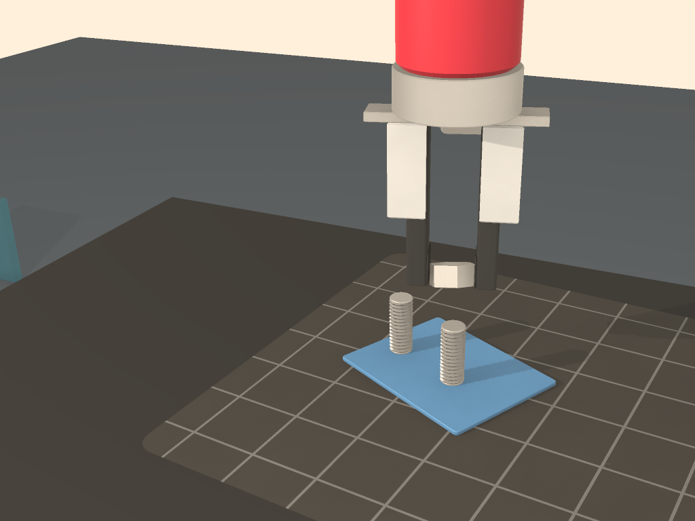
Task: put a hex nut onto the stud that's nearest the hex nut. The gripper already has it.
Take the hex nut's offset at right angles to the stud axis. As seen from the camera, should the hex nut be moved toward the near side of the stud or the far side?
near
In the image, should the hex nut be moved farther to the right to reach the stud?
Yes
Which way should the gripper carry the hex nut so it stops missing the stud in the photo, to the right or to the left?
It should carry it to the right.
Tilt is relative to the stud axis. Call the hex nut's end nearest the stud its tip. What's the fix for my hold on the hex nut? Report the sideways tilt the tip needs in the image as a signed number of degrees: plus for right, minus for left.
-2°
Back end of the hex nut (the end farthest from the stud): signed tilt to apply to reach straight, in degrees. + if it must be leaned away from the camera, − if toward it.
-20°
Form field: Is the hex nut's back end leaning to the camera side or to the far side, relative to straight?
The back end leans 20° to the far side.
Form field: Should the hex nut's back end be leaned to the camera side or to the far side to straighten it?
The back end should be leaned 20° to the camera side.
